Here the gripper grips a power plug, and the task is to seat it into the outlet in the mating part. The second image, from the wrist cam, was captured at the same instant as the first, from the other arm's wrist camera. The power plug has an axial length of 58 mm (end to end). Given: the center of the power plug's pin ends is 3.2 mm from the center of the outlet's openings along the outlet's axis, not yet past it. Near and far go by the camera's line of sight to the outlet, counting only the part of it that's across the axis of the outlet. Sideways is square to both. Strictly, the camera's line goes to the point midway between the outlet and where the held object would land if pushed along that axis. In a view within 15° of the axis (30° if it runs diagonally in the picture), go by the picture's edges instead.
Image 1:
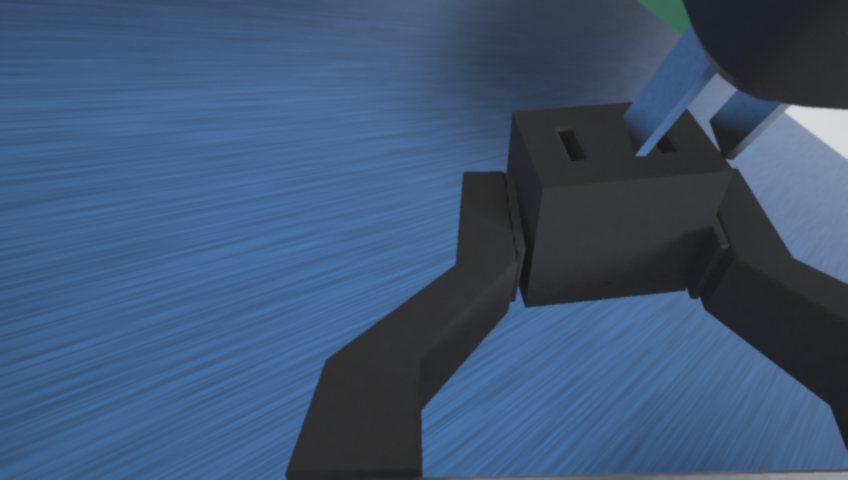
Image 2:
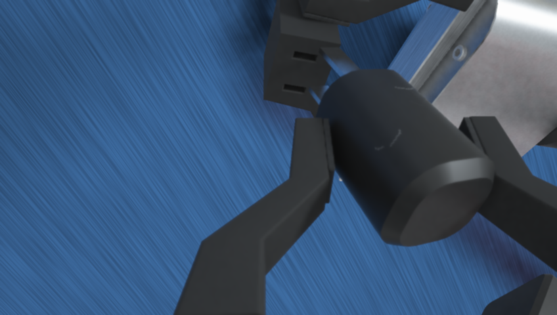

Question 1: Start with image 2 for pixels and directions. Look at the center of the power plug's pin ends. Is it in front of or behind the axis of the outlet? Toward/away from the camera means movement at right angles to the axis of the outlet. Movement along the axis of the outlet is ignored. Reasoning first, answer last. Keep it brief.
Image 2: tip at (322, 68), outlet at (299, 73)
Image 1: tip at (676, 139), outlet at (616, 139)
Let g be the gap along the axis, d the offset away from image 2's camera, and s the offset to the right in image 2
s ≈ 7.0 mm
In image 2 it looks -0.9 mm out along the axis: 0.63 g + 0.78 d - 0.03 s = -0.9
In image 1 it looks 1.3 mm out along the axis: 0.83 g - 0.41 d - 0.38 s = 1.3
Solving: g = 3.1 mm, d = -3.4 mm
So: in front

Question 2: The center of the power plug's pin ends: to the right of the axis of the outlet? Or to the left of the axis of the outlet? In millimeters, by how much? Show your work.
Tip at (322, 68), outlet at (299, 73)
Gap along the axis ≈ 3.2 mm
Pushed straight in, it lands at (321, 62)
Its miss has a component of 23.2 px to the right
Scale that way ≈ 3.32 px/mm
Offset = 23.2 / 3.32 = 7.0 mm
So: right, 7.0 mm

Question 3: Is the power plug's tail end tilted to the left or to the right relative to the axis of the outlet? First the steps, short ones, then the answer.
Tip at (322, 68)
50 mm back along its center line: (422, 186)
If it were straight, that would be at (341, 213)
The difference has a component of 83.8 px to the right
At about 4.69 px/mm, that's 83.8 / 4.69 = 17.9 mm
Its tail end leans asin(17.9 / 50) = 21° that way, so its tip points to the left
So: right

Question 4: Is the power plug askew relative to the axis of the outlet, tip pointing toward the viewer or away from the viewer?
away

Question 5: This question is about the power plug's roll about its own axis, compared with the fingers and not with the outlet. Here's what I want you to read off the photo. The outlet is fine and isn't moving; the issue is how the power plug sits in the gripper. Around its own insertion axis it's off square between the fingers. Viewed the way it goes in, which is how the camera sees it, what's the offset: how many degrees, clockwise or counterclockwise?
11 degrees clockwise
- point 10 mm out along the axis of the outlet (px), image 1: (631, 75)
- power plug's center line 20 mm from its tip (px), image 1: (778, 24)
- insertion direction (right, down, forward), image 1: [0.01, 0.72, 0.70]
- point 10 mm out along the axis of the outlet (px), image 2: (301, 95)
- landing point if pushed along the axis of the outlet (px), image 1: (670, 159)
